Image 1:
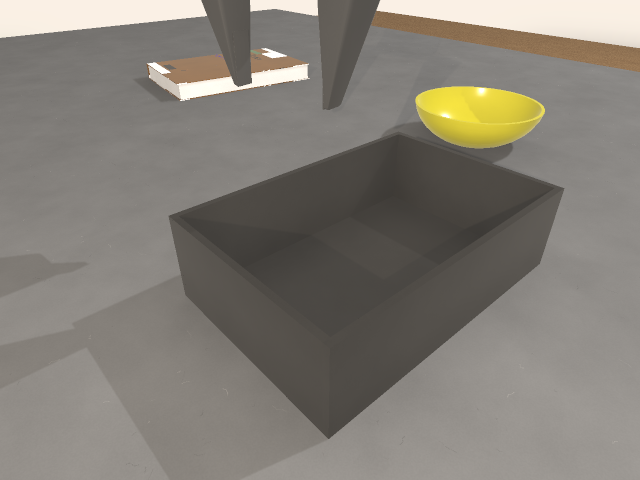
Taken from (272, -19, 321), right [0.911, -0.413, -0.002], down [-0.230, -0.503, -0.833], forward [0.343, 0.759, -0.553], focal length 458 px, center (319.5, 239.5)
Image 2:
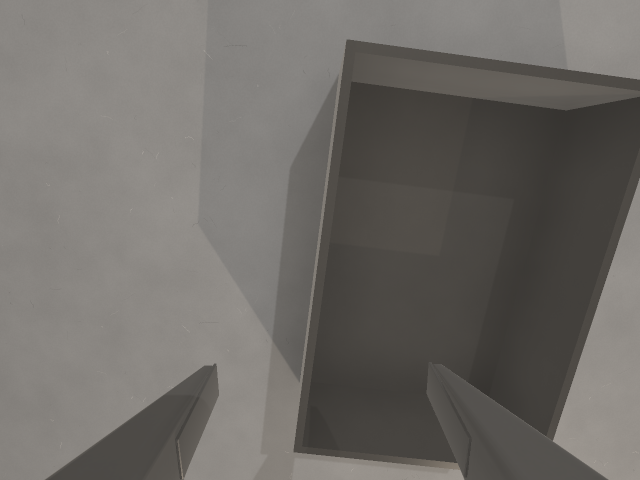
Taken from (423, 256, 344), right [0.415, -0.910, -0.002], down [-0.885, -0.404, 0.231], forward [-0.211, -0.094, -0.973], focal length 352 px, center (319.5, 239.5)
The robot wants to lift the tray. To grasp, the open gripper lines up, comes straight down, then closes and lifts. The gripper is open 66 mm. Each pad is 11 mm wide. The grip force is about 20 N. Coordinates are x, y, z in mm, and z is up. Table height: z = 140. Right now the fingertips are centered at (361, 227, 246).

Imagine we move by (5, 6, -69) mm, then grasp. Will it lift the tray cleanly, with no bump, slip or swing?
Yes.
